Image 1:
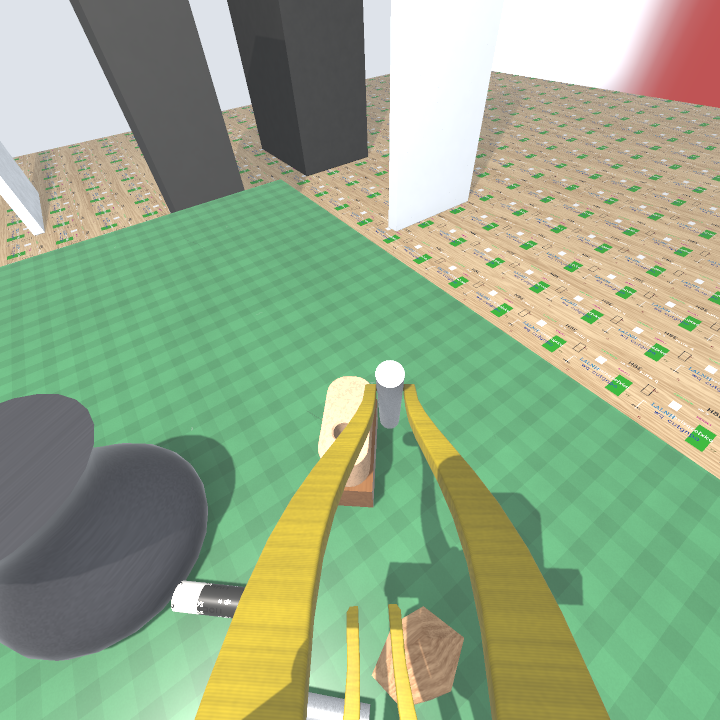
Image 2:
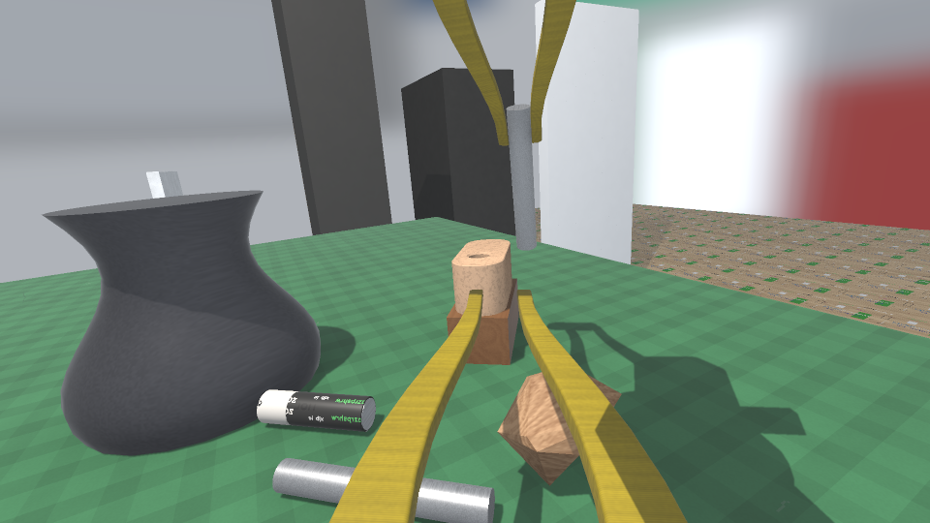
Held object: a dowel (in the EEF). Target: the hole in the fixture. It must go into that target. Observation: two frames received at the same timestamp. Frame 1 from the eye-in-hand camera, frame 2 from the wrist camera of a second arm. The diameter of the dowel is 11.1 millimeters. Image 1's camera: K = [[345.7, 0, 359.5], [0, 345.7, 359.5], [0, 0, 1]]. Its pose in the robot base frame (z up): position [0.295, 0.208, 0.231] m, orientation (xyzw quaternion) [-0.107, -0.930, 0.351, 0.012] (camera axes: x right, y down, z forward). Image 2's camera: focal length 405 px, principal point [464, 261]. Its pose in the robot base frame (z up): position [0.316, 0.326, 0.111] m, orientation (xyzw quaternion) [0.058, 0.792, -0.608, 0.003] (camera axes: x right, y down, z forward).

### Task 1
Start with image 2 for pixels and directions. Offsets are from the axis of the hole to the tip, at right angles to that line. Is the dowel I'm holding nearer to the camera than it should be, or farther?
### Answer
It's farther than it should be.
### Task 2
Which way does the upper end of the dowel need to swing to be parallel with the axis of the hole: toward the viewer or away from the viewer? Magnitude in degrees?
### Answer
18° away
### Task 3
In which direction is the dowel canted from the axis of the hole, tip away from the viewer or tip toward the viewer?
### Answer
Away
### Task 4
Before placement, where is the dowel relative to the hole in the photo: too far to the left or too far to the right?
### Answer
It's too far to the right.
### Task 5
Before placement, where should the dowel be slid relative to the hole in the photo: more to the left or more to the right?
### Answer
It should be slid more to the left.
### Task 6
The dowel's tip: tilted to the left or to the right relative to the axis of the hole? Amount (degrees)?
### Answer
2° right
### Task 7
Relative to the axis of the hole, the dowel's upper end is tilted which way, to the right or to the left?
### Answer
Left
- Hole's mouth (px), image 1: [343, 430]
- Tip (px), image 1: [389, 419]
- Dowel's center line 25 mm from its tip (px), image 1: [389, 408]
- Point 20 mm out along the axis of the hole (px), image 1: [340, 412]
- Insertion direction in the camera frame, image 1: [0.05, 0.66, 0.75]
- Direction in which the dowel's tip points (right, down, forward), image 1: [0.08, 0.38, 0.92]
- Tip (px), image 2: [526, 245]
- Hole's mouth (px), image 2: [479, 254]
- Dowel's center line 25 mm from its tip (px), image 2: [524, 205]
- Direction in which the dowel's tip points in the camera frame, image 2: [0.13, 0.83, 0.55]
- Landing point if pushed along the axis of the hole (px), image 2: [526, 250]
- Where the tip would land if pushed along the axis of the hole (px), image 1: [389, 421]
